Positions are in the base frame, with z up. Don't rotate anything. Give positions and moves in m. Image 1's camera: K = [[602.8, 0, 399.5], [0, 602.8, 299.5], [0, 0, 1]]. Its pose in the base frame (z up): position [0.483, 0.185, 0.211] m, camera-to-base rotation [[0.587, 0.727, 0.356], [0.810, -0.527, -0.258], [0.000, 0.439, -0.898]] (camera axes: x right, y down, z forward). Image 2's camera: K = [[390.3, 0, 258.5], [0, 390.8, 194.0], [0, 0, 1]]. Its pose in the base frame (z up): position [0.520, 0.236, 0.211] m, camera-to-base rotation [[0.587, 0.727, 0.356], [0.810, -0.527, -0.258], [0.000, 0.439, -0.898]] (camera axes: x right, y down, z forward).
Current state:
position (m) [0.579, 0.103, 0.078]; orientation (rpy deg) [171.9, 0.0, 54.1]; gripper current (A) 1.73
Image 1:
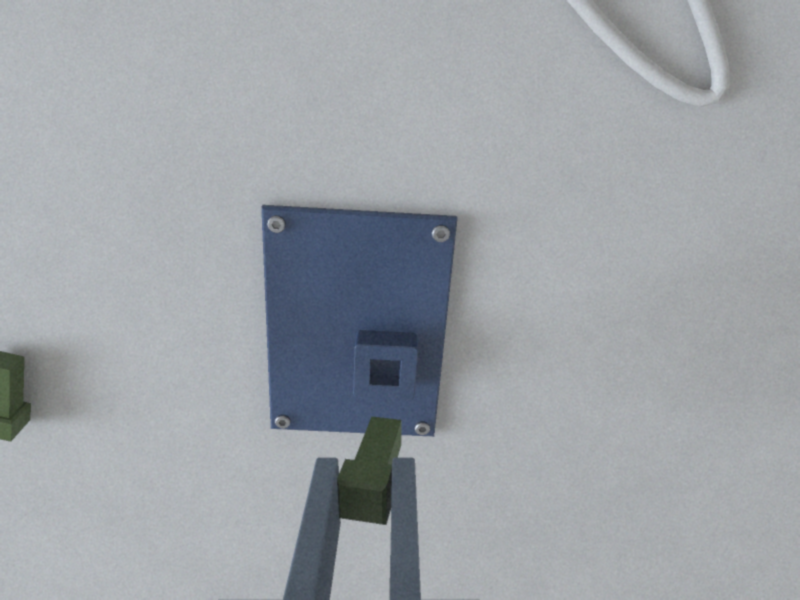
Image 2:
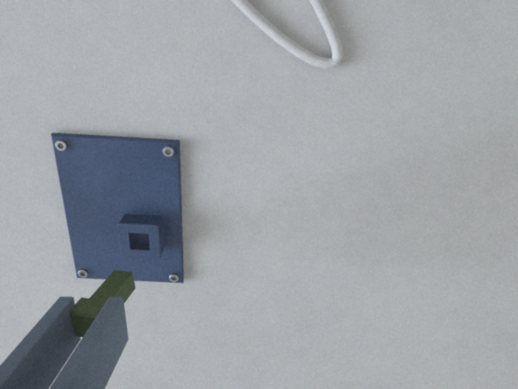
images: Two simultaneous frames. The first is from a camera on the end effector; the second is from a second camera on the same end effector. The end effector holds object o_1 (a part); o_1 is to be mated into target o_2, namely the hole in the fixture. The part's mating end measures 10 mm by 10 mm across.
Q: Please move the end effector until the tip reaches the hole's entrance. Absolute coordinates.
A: [0.577, 0.103, 0.047]
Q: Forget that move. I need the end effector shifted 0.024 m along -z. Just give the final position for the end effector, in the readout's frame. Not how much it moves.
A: [0.579, 0.103, 0.054]
